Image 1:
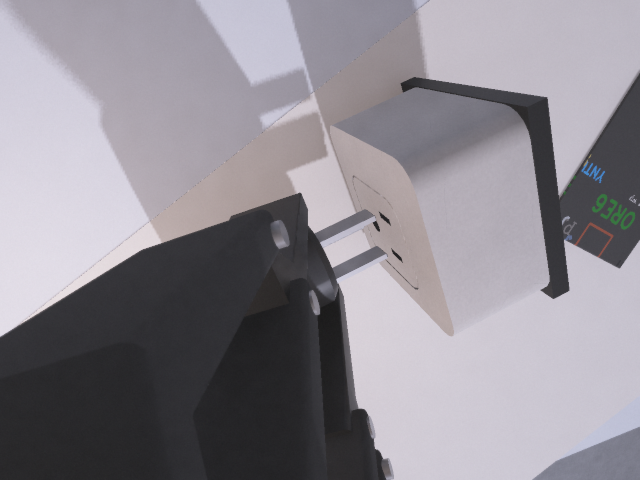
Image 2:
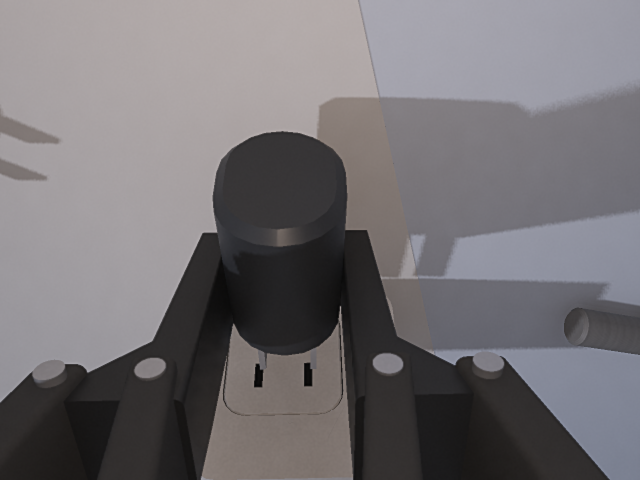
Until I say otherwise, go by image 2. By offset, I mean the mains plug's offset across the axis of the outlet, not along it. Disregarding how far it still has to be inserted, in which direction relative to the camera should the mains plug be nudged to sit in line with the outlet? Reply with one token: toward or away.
toward

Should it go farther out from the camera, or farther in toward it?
Farther in toward the camera, 3.0 mm.

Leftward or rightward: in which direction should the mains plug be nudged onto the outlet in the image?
Leftward

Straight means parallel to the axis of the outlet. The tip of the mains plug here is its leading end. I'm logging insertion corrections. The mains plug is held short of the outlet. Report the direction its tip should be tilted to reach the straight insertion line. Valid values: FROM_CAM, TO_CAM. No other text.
TO_CAM

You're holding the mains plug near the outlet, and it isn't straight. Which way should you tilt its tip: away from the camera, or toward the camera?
toward

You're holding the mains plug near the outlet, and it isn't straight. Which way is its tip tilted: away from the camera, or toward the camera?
away
